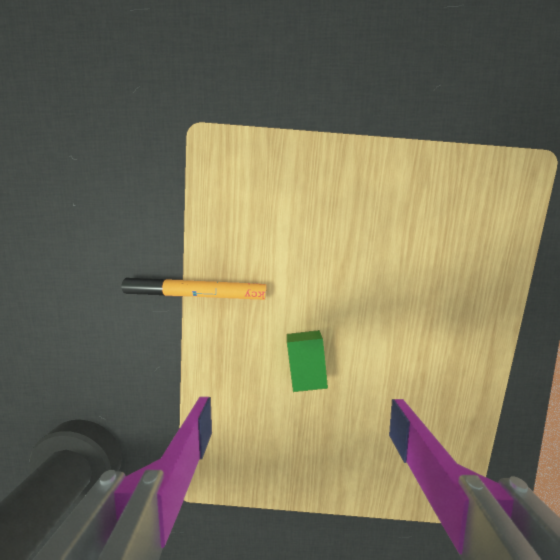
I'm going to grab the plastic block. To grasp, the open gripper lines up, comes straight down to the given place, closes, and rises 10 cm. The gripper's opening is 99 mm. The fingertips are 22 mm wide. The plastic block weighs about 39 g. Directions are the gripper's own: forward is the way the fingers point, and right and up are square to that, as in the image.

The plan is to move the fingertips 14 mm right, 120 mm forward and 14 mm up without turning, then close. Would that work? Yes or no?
No

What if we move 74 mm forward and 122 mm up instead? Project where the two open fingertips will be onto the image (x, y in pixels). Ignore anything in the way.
(232, 207) and (361, 207)

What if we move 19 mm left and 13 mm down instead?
(178, 435) and (353, 437)

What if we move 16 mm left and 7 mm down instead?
(184, 425) and (361, 428)

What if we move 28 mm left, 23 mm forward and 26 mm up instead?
(176, 352) and (332, 354)

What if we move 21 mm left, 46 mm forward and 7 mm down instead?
(201, 380) and (334, 382)

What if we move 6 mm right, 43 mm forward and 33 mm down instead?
(236, 416) and (370, 418)

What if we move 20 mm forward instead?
(220, 394) and (377, 395)

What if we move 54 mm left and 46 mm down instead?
(122, 484) and (290, 487)
